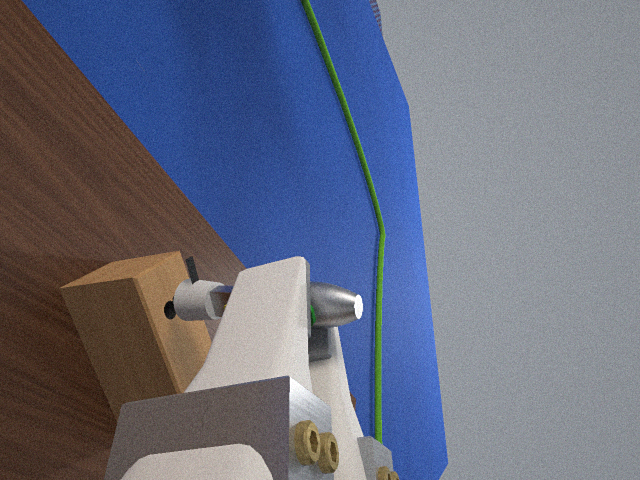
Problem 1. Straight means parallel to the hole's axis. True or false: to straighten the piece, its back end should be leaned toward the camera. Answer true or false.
false

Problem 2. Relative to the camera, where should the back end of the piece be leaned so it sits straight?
Away from the camera

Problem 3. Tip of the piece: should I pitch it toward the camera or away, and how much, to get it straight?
Toward, 5°

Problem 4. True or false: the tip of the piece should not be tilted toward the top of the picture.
True

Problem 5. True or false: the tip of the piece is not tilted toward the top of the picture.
False

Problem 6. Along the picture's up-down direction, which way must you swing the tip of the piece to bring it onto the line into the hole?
Downward

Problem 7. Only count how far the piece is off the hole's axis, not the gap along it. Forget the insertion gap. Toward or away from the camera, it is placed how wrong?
Too much toward the camera

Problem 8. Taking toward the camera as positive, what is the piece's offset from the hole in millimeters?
2 mm

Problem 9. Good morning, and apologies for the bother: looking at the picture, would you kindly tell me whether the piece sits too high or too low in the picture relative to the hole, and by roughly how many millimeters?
Too high, by 3 mm

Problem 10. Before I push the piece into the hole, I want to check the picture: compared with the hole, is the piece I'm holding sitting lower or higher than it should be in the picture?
higher
